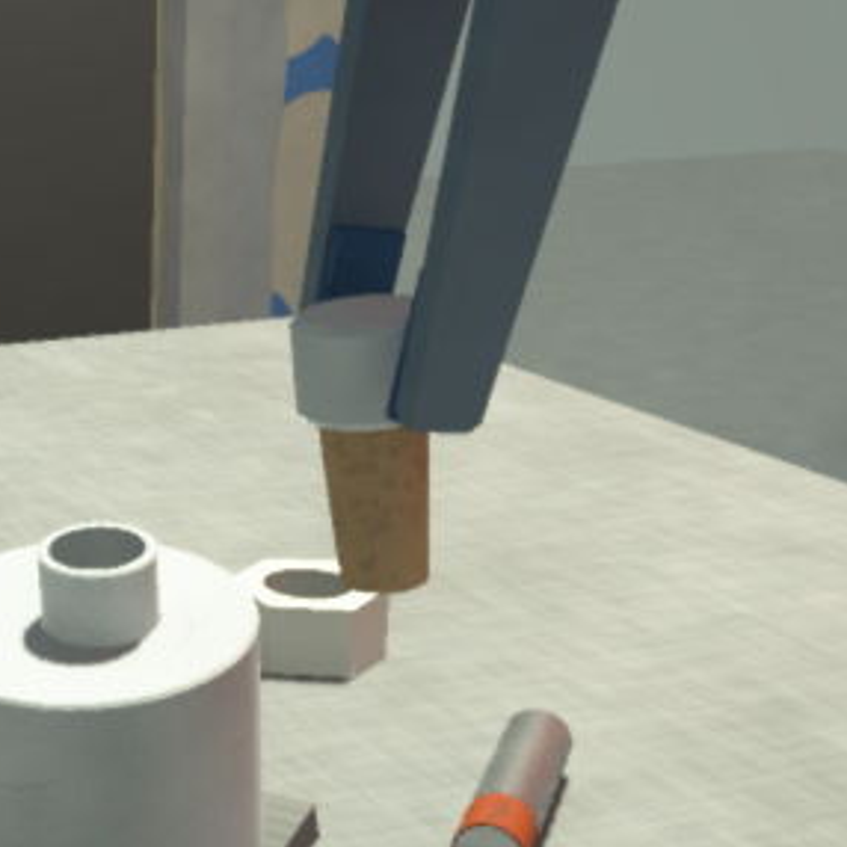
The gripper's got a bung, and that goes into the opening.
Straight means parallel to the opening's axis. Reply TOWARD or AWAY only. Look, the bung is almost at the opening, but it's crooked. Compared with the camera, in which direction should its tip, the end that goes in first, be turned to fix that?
AWAY

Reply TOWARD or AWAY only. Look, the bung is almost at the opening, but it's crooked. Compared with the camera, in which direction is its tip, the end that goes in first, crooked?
TOWARD

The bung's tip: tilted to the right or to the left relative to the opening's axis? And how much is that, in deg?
4 degrees right

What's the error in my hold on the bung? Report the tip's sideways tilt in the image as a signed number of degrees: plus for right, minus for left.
4°

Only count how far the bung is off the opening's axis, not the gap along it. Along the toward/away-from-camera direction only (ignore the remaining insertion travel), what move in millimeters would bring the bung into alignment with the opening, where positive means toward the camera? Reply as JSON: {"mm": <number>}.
{"mm": -16}

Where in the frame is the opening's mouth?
(96, 548)

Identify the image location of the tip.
(384, 578)

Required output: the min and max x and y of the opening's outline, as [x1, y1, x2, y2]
[47, 526, 146, 570]

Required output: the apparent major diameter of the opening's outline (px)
99

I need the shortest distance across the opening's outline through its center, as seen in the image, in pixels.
44

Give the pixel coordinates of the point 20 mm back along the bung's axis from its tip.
(373, 424)

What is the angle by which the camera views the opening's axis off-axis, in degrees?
63

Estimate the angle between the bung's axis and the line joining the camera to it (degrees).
69

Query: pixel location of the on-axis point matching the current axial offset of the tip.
(95, 526)

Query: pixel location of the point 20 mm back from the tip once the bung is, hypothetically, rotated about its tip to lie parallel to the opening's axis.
(385, 430)

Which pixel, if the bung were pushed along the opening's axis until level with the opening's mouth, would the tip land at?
(384, 601)

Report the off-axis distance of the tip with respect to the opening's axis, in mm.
40
